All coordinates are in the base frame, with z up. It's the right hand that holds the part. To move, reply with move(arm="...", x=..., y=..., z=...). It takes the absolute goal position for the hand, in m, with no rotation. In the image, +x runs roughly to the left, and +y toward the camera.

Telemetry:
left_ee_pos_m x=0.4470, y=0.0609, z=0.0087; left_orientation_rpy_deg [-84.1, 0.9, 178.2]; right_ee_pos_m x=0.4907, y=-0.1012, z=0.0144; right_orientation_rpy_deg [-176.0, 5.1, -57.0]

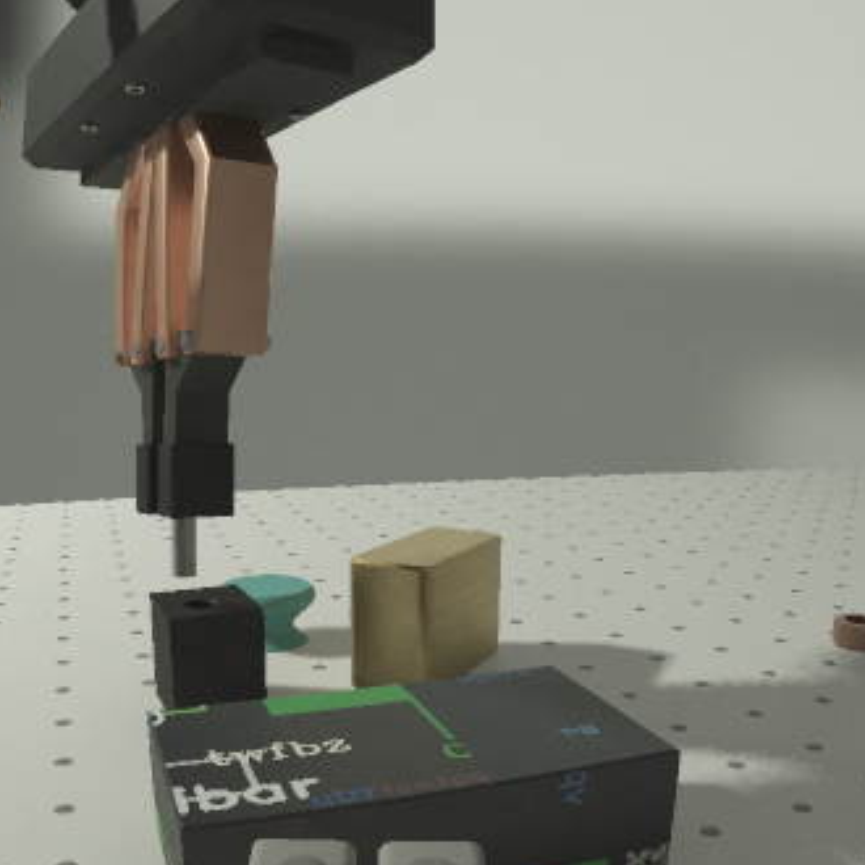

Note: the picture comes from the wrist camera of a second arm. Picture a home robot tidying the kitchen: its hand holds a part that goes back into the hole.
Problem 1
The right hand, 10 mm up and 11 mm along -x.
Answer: move(arm="right", x=0.4797, y=-0.1012, z=0.0244)
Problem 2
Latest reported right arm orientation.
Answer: [-176.0, 5.1, -57.0]
